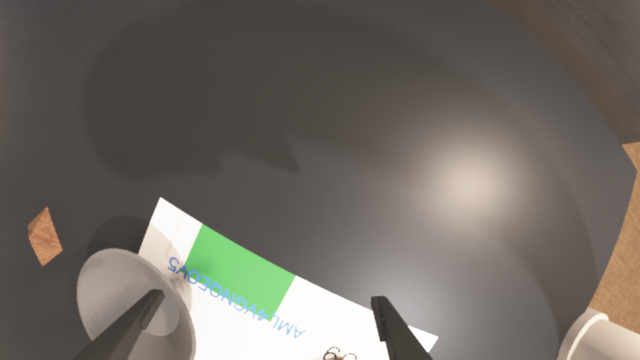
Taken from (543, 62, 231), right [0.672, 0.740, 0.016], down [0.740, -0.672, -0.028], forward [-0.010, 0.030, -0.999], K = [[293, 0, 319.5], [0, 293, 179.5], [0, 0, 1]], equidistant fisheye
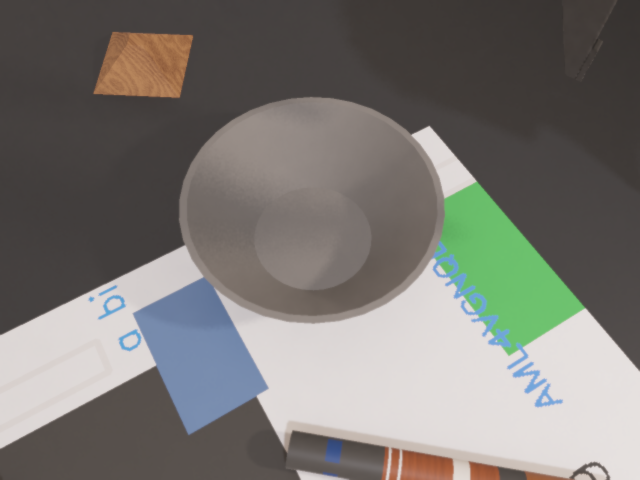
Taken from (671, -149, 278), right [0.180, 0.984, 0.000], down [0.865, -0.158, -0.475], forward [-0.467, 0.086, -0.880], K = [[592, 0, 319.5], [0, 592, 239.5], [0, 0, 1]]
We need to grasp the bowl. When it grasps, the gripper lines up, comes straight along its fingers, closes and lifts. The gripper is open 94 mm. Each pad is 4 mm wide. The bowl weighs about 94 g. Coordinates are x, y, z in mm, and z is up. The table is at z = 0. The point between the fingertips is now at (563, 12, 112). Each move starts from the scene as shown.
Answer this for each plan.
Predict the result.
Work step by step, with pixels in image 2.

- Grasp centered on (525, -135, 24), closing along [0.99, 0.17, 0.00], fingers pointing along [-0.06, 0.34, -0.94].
Open fingertips: (266, 152) and (328, 308)
Their height above the table: 24 mm
Way in: a finger hits the bowl at (319, 312).
Answer: A finger hits the bowl on the way in.

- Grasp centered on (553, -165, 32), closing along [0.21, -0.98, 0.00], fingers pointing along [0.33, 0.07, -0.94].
Open fingertips: (138, 314) and (333, 243)
Their height above the table: 32 mm
Way in: clear.
The fingers overlap it by 10 mm from their tips.
Width at the pads: 12 mm
Once gripped, the pads press on it about 30° from head-on.
Weight: about 94 g
Center of mass: (312, 223)
That's more twist than the pads can resist.
Answer: It swings in the fingers, since they grip too far from its center of mass.
